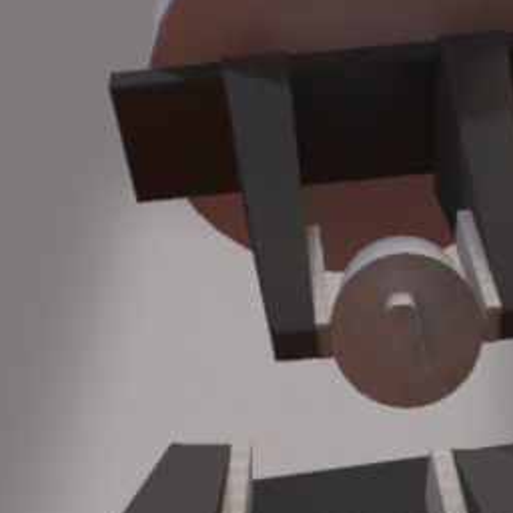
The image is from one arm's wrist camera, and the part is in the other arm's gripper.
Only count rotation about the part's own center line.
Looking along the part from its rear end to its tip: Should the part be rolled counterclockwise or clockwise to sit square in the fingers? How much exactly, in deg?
counterclockwise, 7.2 degrees
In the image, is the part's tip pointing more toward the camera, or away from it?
toward
